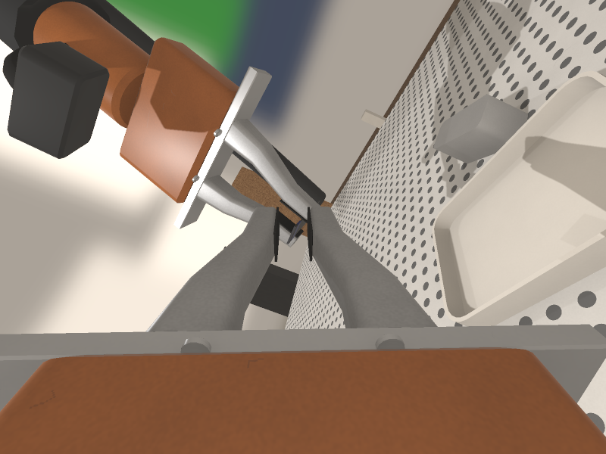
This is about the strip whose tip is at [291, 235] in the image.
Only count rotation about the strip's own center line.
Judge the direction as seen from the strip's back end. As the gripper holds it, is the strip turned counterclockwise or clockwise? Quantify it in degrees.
clockwise, 11 degrees
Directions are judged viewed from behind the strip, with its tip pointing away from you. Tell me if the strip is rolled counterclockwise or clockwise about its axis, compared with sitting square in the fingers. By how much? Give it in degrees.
clockwise, 11 degrees
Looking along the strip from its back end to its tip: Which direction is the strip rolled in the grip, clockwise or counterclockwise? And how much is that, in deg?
clockwise, 11 degrees
